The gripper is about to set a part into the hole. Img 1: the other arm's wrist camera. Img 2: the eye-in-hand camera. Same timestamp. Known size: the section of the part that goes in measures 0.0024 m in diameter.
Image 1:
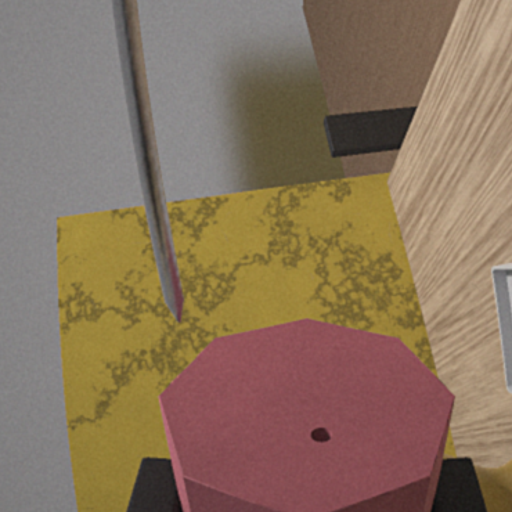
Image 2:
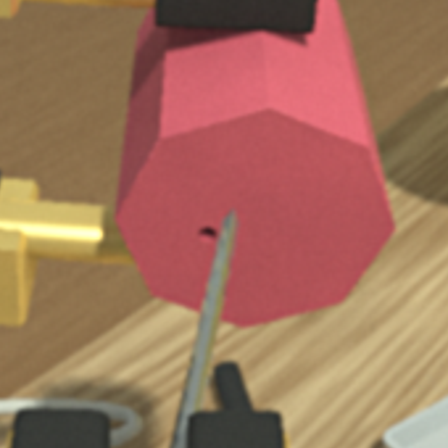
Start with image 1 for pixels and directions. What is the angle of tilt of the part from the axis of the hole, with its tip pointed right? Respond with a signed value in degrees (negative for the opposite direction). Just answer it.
3

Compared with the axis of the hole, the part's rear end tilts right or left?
Left

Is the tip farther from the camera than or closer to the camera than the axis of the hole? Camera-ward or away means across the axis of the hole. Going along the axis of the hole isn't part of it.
Farther

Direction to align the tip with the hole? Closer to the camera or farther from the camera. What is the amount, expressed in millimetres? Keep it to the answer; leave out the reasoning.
Closer, 4.4 mm

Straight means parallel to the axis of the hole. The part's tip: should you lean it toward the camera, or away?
toward

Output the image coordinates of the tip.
(179, 321)

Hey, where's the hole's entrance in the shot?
(321, 434)

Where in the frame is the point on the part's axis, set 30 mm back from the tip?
(135, 85)

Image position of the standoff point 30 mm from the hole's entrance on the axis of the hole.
(324, 232)

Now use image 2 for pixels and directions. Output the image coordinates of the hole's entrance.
(208, 234)

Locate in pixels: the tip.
(233, 209)

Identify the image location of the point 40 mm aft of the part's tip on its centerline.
(187, 420)

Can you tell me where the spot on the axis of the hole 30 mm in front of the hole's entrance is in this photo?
(207, 371)

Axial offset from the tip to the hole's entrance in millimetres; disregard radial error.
16.8 mm

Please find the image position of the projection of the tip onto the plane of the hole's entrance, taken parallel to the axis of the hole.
(231, 140)

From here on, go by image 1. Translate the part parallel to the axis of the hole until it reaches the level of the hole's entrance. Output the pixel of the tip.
(193, 420)
